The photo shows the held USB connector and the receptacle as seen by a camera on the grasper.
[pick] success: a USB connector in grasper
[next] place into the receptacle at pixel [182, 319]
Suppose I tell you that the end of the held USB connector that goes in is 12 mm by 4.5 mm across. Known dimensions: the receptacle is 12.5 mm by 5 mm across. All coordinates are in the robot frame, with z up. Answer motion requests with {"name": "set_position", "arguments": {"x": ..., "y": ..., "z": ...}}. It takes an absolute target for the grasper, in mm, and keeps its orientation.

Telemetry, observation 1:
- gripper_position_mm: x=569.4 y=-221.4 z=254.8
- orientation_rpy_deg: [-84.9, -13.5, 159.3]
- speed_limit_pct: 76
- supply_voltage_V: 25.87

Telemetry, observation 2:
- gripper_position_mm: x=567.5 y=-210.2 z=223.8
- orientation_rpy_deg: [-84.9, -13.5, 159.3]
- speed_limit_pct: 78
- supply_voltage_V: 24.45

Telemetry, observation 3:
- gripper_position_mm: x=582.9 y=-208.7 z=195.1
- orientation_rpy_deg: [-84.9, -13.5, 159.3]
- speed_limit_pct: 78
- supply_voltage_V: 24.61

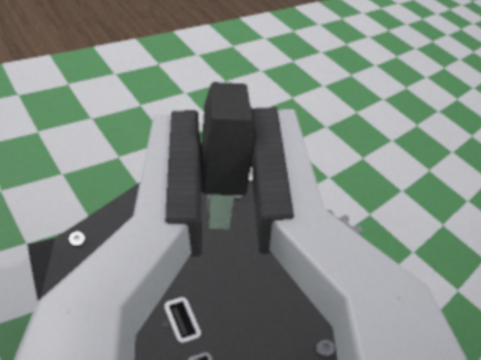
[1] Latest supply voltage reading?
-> 24.61 V
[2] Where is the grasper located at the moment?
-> x=582.9 y=-208.7 z=195.1
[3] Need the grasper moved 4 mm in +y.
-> {"name": "set_position", "arguments": {"x": 582.9, "y": -204.7, "z": 195.1}}
